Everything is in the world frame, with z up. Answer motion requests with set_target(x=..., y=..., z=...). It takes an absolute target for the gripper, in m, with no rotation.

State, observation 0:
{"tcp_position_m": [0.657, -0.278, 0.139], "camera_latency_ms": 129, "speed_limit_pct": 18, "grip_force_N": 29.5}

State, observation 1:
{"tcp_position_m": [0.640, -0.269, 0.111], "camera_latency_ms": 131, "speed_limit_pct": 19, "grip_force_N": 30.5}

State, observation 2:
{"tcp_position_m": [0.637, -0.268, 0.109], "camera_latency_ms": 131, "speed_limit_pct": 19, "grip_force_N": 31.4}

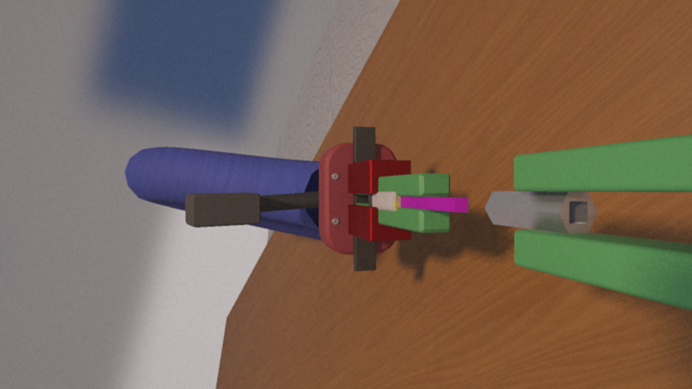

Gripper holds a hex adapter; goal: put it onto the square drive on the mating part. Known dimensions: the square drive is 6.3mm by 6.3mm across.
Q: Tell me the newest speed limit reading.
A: 19%
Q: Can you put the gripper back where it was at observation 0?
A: set_target(x=0.657, y=-0.278, z=0.139)
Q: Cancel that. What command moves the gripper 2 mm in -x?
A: set_target(x=0.635, y=-0.268, z=0.109)
